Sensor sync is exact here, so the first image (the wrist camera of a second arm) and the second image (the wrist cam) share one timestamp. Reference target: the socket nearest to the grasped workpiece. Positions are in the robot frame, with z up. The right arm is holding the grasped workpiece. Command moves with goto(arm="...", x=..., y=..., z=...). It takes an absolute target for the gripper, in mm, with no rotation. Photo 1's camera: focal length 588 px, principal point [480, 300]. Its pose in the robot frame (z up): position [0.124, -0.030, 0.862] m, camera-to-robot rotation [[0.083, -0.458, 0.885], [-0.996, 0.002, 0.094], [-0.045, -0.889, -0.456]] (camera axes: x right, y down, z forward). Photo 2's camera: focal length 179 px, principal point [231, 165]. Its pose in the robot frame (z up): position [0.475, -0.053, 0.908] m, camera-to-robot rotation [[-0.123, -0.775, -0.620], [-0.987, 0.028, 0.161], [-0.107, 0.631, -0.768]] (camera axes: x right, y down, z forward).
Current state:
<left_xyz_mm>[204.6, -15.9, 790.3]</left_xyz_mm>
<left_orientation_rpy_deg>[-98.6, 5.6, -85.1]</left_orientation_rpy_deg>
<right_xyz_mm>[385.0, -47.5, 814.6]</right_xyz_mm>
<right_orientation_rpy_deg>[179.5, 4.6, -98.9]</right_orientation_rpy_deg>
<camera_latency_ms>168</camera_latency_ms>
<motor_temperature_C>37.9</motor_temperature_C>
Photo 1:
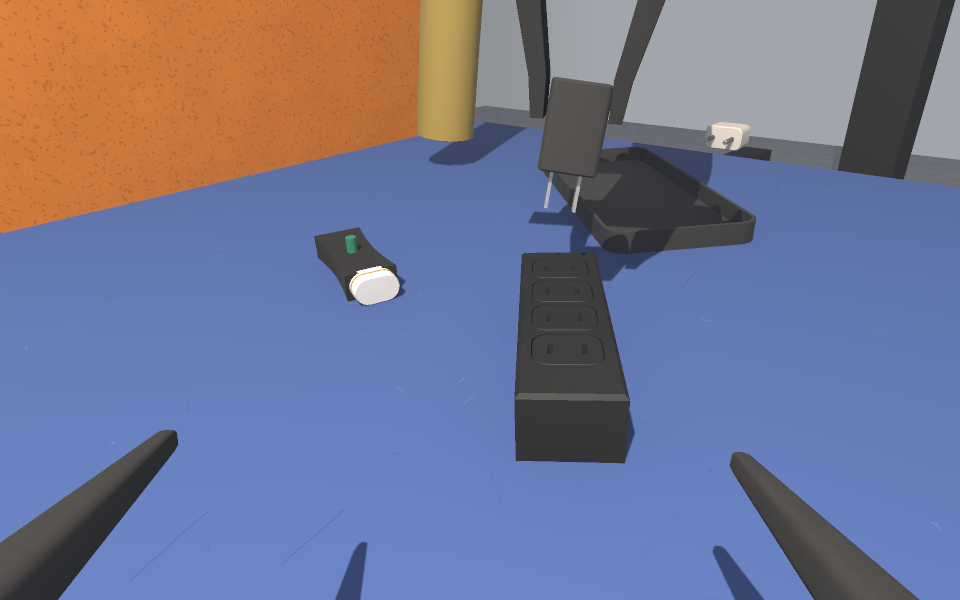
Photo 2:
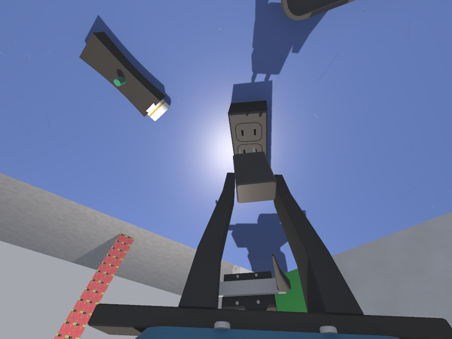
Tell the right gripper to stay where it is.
goto(arm="right", x=385.0, y=-47.5, z=814.6)
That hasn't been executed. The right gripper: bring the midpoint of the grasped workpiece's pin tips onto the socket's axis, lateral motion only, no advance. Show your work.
Now at [385.0, -47.5, 814.6]
Move by [2.1, -0.9, 0.0]
x: 385.0 + 2.1 = 387.1
y: -47.5 - 0.9 = -48.4
z: 814.6 + 0.0 = 814.6
So: goto(arm="right", x=387.1, y=-48.4, z=814.6)
